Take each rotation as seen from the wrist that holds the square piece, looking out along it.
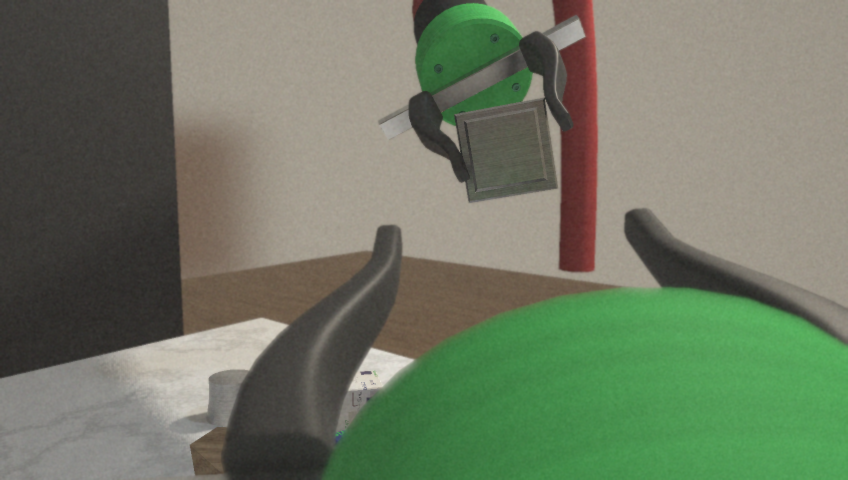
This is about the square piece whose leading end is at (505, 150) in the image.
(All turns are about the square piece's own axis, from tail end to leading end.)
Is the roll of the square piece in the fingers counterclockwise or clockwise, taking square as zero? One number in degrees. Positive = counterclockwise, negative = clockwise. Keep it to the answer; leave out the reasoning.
16.8
